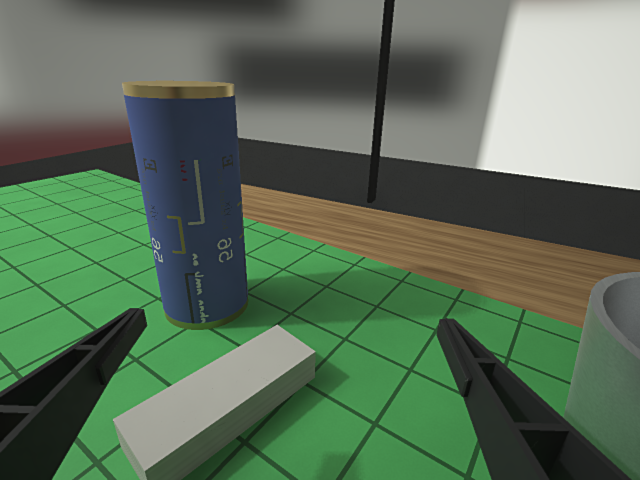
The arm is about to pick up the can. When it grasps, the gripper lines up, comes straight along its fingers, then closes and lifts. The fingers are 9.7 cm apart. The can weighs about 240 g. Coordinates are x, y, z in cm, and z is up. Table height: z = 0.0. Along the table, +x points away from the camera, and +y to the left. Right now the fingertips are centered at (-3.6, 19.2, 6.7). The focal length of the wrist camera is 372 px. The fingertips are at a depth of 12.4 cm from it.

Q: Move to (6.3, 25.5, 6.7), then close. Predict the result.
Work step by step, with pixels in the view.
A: Open fingertips: (108, 208) and (278, 214)
Their height above the table: 6.7 cm
Way in: clear.
The fingers overlap it by 2.2 cm from their tips.
Width at the pads: 5.1 cm
Once gripped, the pads press on it about 15° from head-on.
Weight: about 240 g
Center of mass: (195, 208)
The pads can hold that.
Answer: It's held firmly, and lifts cleanly.

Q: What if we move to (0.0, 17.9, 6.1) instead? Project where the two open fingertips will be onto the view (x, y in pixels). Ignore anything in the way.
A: (214, 277) and (442, 284)

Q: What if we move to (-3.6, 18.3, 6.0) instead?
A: (176, 333) and (461, 342)

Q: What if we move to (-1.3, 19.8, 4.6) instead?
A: (164, 325) and (399, 332)

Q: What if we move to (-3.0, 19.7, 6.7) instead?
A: (138, 307) and (419, 316)

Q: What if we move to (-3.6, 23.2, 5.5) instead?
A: (34, 342) and (316, 351)

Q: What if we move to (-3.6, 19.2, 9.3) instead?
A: (131, 245) and (451, 256)

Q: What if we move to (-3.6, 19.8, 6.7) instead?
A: (130, 316) and (421, 326)
